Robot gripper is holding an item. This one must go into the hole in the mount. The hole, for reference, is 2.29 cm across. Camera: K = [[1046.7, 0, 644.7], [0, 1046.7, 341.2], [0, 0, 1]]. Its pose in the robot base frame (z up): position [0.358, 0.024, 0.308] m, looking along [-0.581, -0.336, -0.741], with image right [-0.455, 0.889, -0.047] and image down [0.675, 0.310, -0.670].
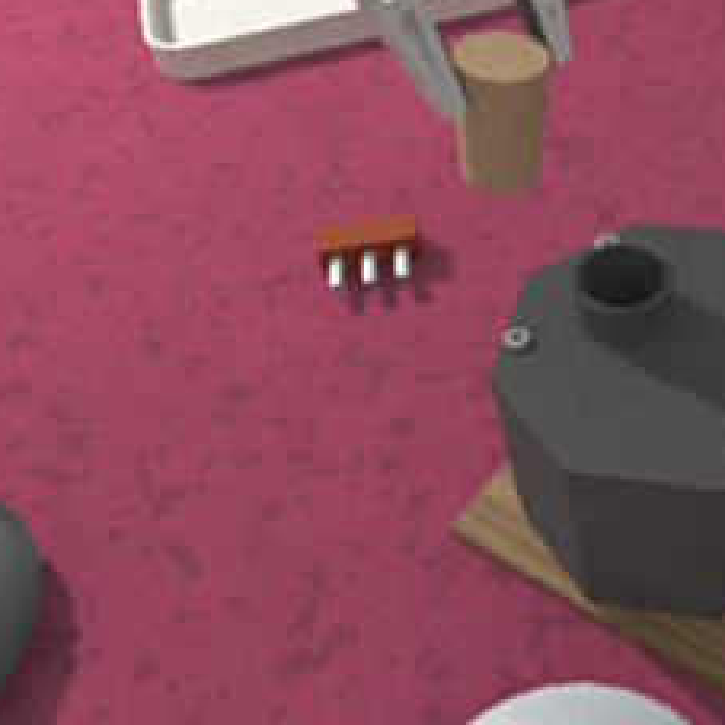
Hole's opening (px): (622, 275)
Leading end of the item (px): (501, 171)
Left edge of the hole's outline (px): (579, 281)
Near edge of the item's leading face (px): (503, 193)
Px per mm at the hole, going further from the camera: 2.7
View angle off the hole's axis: 46 deg
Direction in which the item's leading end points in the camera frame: [-0.09, 0.72, 0.68]
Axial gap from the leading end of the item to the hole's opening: 16.4 mm
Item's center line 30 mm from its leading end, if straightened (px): (482, 74)
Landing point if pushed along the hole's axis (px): (509, 218)

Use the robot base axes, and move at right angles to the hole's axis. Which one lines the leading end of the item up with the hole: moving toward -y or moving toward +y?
+y

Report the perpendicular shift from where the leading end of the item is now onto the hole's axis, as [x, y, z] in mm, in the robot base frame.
[7.3, 39.3, 0.0]

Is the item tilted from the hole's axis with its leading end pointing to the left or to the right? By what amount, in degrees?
Left, 9 deg

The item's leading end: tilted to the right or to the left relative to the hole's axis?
Left

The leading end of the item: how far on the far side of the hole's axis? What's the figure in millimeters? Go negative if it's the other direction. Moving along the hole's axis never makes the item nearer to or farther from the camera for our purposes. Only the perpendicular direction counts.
+28.7

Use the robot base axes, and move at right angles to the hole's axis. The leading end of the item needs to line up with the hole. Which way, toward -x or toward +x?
+x

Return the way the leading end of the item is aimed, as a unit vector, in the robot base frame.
[0.13, -0.09, -0.99]
